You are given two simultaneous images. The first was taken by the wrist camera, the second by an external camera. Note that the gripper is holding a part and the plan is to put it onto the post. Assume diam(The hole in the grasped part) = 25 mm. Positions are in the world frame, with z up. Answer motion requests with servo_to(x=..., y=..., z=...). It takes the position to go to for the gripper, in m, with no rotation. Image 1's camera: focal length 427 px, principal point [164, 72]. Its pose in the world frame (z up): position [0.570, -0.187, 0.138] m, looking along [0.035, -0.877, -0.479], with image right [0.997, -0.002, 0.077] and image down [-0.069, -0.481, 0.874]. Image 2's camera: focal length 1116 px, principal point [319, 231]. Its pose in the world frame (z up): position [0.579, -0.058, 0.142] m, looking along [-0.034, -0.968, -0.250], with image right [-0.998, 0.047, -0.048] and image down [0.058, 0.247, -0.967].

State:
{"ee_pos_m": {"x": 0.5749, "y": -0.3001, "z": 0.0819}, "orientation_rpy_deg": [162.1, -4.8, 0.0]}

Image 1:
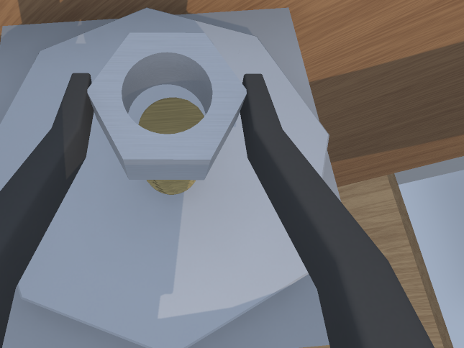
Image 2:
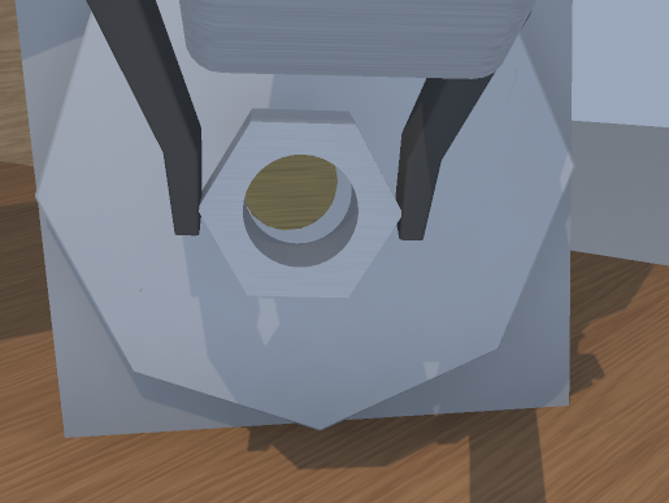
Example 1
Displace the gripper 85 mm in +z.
servo_to(x=0.5749, y=-0.3001, z=0.1669)

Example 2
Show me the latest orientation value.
[162.1, -4.8, 0.0]
